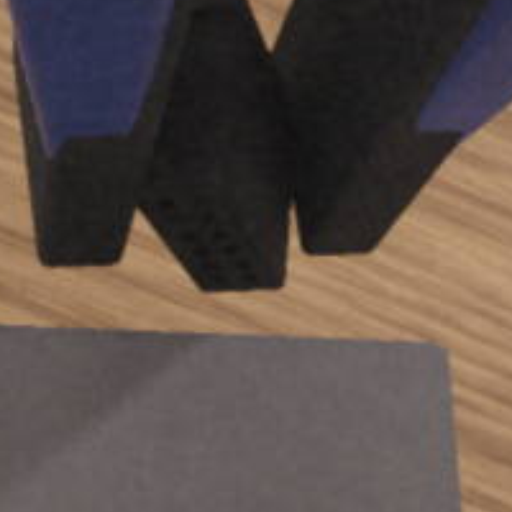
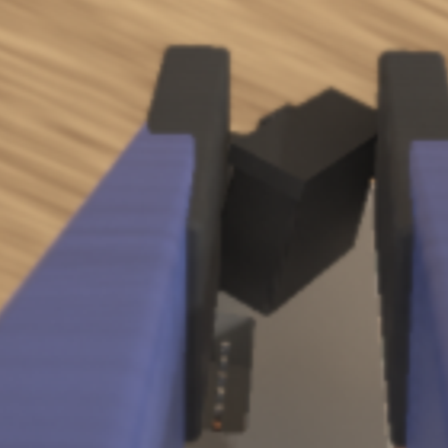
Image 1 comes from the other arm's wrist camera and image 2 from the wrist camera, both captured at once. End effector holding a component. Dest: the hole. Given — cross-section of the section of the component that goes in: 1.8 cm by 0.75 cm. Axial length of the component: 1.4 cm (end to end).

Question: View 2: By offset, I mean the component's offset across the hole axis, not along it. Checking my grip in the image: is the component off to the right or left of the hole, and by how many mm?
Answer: Right, 5.5 mm
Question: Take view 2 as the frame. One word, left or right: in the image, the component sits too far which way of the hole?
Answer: right
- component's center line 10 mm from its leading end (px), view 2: (307, 172)
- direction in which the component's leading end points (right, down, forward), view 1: [-0.08, 0.98, -0.21]
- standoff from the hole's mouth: 11.7 mm
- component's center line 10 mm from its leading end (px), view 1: (220, 123)
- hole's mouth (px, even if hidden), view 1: (140, 390)
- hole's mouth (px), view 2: (211, 367)
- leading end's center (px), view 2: (281, 264)
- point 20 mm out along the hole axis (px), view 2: (235, 180)
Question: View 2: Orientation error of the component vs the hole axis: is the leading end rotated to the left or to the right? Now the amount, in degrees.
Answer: 7° left
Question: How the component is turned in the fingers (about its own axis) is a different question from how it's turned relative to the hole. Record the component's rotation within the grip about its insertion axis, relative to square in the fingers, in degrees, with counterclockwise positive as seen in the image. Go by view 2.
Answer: -29°
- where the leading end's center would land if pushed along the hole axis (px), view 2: (266, 371)
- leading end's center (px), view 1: (209, 243)
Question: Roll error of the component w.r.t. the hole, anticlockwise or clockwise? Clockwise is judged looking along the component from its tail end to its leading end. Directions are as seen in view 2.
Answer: clockwise
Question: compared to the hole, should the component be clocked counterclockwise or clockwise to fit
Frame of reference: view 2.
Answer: counterclockwise
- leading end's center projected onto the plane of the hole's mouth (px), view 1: (215, 393)
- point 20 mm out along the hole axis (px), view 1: (133, 133)
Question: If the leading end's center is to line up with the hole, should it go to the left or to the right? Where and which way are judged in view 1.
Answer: left
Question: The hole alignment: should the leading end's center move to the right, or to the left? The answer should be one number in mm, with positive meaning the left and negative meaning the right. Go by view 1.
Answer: 5.4
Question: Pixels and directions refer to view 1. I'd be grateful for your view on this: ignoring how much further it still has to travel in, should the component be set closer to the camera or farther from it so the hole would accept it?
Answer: closer
